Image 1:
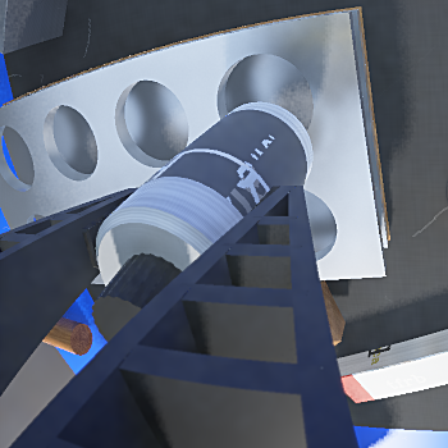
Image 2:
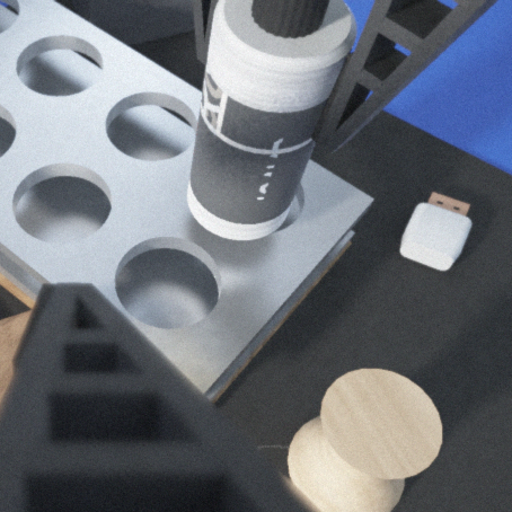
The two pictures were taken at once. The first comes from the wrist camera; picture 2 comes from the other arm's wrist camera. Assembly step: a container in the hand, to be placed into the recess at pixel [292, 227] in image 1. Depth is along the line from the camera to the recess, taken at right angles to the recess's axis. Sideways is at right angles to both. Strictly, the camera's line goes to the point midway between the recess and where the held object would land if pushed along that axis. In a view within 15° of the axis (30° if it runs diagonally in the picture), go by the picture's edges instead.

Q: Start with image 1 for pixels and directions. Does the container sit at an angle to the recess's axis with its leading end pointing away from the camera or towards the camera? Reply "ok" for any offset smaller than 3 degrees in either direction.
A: ok
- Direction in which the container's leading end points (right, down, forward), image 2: [-0.01, 0.46, 0.89]
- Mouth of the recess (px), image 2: (168, 281)
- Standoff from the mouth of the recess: 8.2 mm
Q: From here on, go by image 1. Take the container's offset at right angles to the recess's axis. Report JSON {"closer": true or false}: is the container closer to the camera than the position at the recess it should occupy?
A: {"closer": true}
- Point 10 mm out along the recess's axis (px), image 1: (285, 242)
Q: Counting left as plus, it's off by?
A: 22.0 mm
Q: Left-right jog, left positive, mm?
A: -22.0 mm
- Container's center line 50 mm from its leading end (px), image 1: (199, 233)
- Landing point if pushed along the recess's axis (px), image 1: (272, 141)
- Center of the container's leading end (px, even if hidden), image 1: (264, 150)
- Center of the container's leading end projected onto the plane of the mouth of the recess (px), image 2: (233, 216)
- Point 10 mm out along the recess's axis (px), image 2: (170, 264)
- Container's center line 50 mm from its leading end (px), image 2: (269, 81)
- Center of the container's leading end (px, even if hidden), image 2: (237, 201)
